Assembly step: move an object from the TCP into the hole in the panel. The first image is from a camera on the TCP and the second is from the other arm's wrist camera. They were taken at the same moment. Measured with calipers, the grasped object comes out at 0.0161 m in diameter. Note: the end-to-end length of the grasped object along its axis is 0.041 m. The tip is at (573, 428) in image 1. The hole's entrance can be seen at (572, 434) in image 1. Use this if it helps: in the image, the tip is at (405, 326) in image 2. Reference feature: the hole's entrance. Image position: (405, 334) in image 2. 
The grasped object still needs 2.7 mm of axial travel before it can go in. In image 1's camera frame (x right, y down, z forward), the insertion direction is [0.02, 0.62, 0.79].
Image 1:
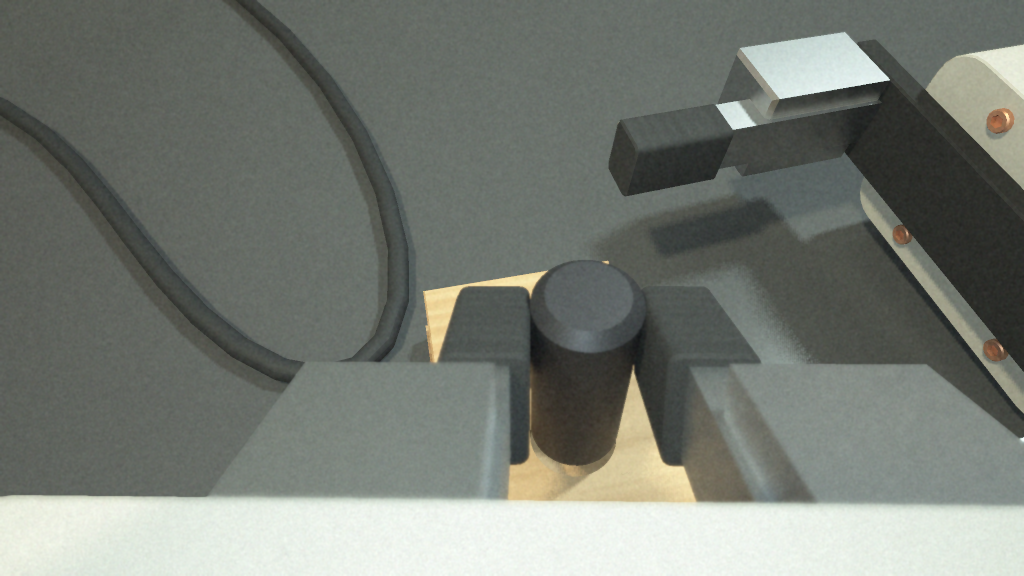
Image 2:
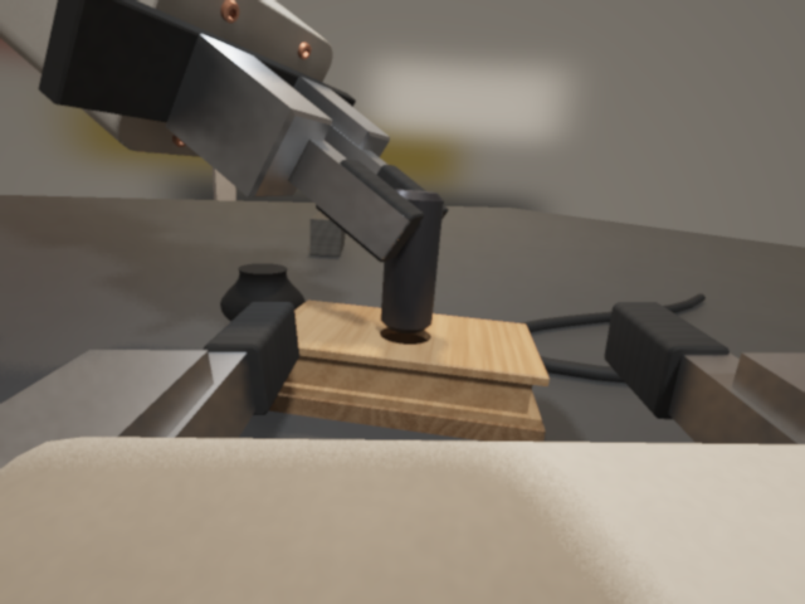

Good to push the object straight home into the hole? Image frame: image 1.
Yes. It's lined up and straight, so push it straight in.
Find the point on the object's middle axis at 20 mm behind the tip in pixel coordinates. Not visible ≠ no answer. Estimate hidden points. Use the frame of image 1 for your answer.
(579, 373)
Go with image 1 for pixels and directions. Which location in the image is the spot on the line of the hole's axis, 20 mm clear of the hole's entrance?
(578, 381)
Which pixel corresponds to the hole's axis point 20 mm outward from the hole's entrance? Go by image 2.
(410, 272)
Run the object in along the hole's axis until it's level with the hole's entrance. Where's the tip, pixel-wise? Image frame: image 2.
(405, 334)
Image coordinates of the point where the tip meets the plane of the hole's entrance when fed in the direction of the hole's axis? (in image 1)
(572, 435)
